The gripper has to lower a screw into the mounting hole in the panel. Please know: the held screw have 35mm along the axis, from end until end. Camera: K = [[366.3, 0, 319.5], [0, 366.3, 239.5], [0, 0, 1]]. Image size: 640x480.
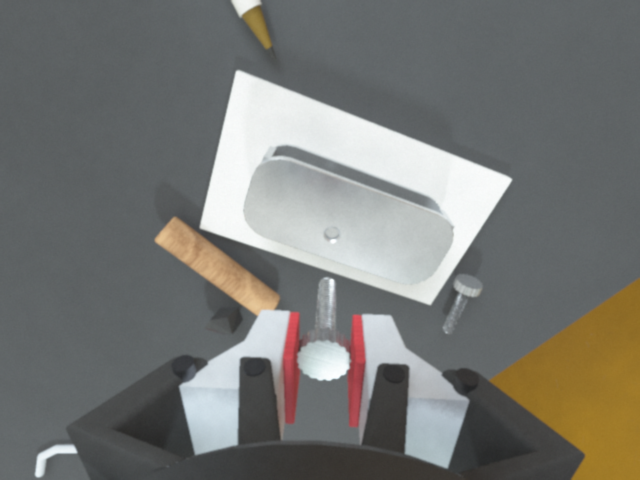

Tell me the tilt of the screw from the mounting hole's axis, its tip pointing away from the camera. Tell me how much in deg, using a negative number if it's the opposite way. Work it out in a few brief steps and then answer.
Tip at (327, 284)
30 mm back along its center line: (324, 345)
If it were straight, that would be at (325, 346)
The difference has a component of 0.9 px closer to the camera
At about 2.69 px/mm, that's 0.9 / 2.69 = 0.3 mm
Its tail end leans asin(0.3 / 30) = 1° that way, so its tip points farther from the camera
So: 1
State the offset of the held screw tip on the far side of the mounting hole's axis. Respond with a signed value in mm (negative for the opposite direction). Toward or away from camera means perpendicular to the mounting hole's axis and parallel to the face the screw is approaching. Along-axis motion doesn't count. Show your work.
Tip at (327, 284), mounting hole at (332, 234)
Gap along the axis ≈ 40.7 mm
Pushed straight in, it lands at (329, 231)
Its miss has a component of 3.0 px closer to the camera
Scale that way ≈ 1.99 px/mm
Offset = 3.0 / 1.99 = 1.5 mm
So: -1.5
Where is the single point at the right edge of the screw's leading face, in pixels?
(336, 284)
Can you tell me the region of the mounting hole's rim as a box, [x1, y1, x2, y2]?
[325, 228, 339, 240]
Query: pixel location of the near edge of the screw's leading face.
(327, 277)
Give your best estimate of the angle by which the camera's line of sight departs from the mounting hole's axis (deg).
27°
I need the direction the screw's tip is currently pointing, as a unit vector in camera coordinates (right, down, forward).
[0.05, -0.46, 0.89]
